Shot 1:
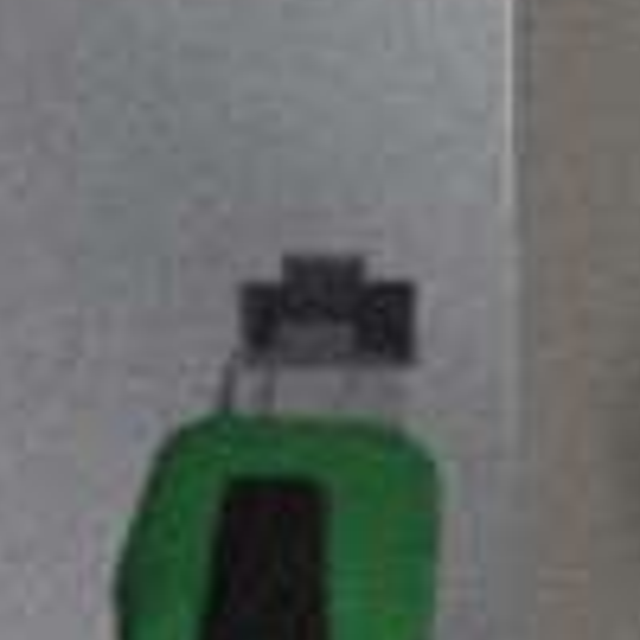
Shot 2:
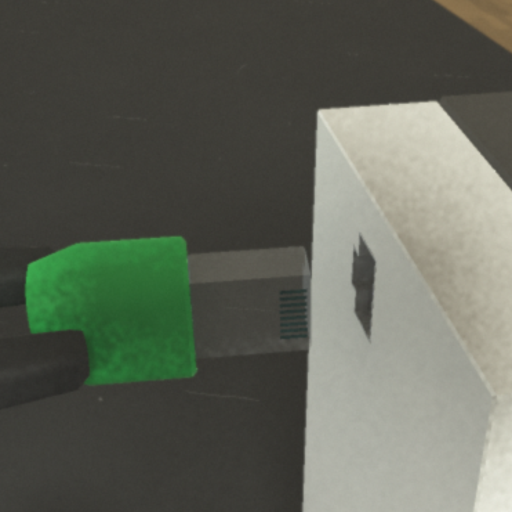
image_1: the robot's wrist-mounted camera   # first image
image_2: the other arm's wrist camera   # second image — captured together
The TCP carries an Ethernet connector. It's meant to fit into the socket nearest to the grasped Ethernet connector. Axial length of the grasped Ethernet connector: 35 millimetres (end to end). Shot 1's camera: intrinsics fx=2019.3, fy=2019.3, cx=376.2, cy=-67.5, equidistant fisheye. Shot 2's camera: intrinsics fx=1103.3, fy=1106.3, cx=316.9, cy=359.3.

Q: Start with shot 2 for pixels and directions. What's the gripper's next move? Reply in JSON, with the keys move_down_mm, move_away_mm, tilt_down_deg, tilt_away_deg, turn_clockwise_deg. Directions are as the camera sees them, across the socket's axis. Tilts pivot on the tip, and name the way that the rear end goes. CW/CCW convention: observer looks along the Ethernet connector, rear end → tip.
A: {"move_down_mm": -0.6, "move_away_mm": 0.5, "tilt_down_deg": 2, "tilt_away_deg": -7, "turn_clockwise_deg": -2}
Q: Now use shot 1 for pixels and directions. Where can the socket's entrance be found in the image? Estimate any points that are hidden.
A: [327, 326]
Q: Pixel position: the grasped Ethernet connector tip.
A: [319, 395]
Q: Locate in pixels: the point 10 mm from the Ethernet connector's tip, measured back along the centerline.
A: [304, 465]
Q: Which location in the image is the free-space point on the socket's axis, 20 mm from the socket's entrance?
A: [312, 491]
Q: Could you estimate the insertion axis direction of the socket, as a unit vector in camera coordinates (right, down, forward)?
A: [0.02, -0.34, 0.94]
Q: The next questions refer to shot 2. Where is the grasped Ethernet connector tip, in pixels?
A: [307, 298]
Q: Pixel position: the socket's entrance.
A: [364, 287]
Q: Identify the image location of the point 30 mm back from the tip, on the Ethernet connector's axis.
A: [71, 316]
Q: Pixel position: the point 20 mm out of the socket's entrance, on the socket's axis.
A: [213, 303]
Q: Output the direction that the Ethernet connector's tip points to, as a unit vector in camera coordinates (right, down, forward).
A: [0.99, -0.08, 0.11]
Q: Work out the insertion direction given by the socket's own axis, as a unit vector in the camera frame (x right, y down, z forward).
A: [0.97, -0.12, 0.22]
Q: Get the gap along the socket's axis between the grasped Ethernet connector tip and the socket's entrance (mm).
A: 8 mm
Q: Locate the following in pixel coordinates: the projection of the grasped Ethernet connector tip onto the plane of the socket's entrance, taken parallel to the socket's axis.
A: [366, 291]
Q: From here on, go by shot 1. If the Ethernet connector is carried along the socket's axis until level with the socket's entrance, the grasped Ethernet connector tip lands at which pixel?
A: [324, 334]
